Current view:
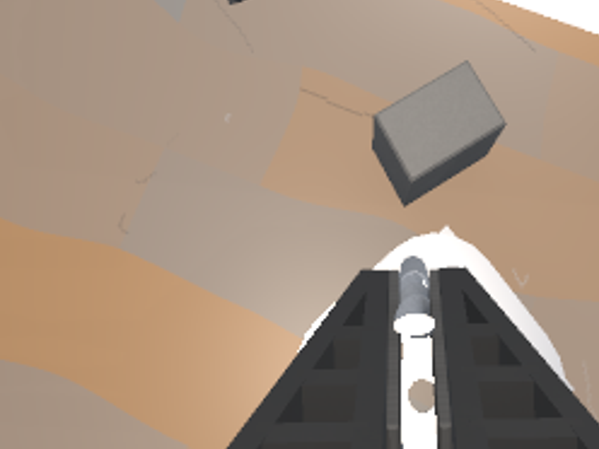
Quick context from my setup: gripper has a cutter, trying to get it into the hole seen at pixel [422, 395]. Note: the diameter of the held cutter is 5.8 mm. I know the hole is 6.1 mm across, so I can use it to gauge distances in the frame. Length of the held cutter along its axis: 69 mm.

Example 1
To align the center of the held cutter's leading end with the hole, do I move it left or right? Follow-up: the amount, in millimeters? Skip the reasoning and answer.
2.0 mm right
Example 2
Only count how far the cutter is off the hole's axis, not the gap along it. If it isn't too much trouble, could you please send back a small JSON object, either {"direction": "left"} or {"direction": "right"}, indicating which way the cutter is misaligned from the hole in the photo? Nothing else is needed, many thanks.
{"direction": "left"}
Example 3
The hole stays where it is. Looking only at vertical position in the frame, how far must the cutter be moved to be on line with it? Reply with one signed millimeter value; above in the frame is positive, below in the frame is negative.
-22.2 mm
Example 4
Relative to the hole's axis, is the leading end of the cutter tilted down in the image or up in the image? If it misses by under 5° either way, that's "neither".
Up
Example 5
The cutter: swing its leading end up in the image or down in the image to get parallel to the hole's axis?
Down
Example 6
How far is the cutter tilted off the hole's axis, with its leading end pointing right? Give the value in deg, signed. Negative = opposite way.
3
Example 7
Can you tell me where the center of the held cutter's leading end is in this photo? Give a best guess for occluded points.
[413, 271]
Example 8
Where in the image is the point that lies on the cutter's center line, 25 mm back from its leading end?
[413, 285]
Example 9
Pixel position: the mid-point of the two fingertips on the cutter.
[414, 301]
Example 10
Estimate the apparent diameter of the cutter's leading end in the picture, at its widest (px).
25
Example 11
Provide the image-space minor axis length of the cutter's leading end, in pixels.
22
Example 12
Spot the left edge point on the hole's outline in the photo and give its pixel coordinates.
[407, 395]
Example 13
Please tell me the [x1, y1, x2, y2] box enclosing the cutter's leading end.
[402, 258, 424, 283]
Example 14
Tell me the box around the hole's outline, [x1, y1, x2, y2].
[407, 378, 437, 413]
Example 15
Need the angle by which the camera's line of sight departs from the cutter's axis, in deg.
6
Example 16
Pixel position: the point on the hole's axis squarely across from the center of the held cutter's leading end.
[425, 398]
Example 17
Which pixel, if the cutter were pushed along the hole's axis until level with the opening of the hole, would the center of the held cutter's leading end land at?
[410, 275]
